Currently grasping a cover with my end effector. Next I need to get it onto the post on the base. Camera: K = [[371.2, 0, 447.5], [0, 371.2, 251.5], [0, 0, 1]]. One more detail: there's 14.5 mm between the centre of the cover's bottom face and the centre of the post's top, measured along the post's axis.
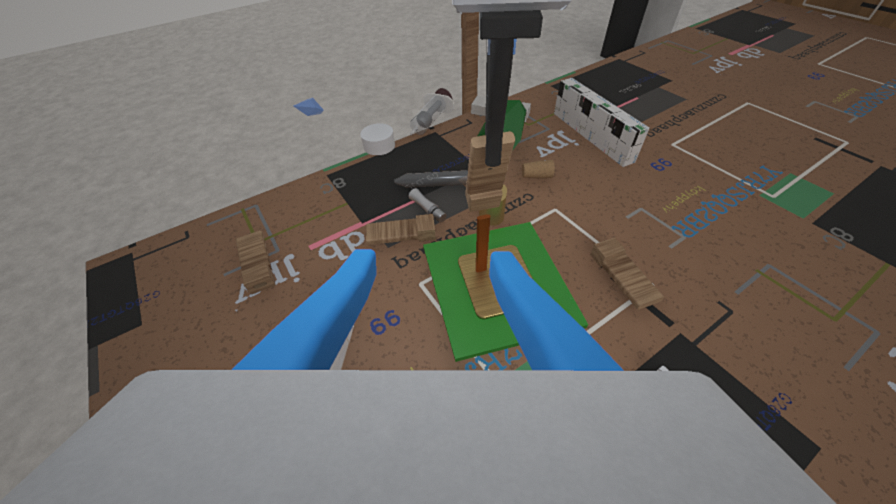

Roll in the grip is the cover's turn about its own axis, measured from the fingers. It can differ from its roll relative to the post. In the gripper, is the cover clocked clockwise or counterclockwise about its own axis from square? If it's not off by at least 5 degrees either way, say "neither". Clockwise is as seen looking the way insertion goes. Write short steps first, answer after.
Across its leading end, its midline runs from (467, 202) to (497, 197)
Square in the fingers, that would run from (466, 199) to (497, 200)
So it's rolled about 14° counterclockwise
Answer: counterclockwise
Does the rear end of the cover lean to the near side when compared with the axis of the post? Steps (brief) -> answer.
If it were straight, the cover would be seen about 48° from end-on
It's seen about 31° from end-on
Its rear end leans 48 - 31 = 17° to the near side, so its leading end points to the far side
Answer: yes
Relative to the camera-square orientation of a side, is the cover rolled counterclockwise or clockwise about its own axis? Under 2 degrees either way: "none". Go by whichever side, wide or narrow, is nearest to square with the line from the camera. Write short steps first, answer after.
Across its leading end, its midline runs from (467, 202) to (497, 197)
Square to the camera, that would run from (467, 197) to (497, 202)
So it's rolled about 22° counterclockwise
Answer: counterclockwise
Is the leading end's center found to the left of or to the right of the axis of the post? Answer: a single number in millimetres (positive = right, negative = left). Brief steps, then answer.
Leading end at (482, 200), post at (483, 217)
Gap along the axis ≈ 14.5 mm
Pushed straight on, it lands at (481, 215)
Its miss has a component of 2.2 px left
Scale that way ≈ 1.4 px/mm
Offset = 2.2 / 1.4 = 1.6 mm
Answer: -1.6
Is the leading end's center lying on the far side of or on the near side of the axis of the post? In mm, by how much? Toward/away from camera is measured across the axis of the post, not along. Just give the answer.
1.6 mm to the far side
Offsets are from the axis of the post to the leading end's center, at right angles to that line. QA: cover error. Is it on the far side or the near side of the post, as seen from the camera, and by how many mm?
Far side, 1.6 mm
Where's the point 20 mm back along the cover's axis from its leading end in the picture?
(485, 184)
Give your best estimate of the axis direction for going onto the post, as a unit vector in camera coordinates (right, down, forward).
[0.04, 0.65, 0.76]
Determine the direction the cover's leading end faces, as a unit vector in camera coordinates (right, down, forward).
[-0.01, 0.38, 0.93]
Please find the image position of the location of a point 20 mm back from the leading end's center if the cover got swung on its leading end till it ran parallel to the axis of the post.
(483, 176)
